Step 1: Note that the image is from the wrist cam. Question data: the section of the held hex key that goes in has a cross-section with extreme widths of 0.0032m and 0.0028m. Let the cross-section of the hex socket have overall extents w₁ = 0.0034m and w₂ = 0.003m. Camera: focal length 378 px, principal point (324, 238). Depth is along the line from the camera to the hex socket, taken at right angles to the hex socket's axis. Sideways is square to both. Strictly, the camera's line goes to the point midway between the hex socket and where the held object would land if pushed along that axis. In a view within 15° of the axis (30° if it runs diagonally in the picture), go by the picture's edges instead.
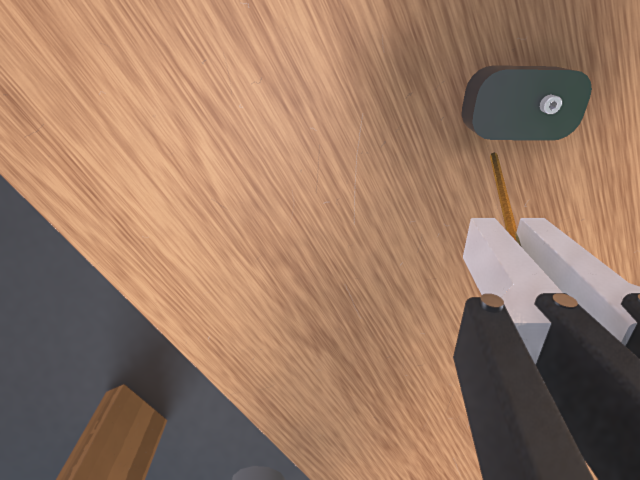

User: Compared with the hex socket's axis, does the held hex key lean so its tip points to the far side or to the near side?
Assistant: far side
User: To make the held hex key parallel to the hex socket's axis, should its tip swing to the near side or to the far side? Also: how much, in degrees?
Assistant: 7.6° to the near side
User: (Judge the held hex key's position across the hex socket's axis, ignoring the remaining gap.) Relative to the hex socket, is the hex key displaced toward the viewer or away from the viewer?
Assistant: Toward the viewer
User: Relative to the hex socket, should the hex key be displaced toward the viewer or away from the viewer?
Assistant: Away from the viewer
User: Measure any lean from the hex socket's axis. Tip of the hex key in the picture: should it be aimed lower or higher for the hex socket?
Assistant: lower
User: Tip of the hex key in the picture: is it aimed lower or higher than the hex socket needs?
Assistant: higher
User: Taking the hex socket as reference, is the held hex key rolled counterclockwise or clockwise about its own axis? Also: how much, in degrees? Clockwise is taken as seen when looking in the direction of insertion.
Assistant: Hard to tell from this view: probably between 10.0° clockwise and 24.0° counterclockwise. A closer look or another angle would help.
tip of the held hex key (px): (493, 155)
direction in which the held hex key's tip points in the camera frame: [0.22, -0.64, 0.74]
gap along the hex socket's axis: 1.5 mm
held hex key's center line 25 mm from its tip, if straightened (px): (519, 175)
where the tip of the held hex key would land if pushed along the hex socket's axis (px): (492, 154)
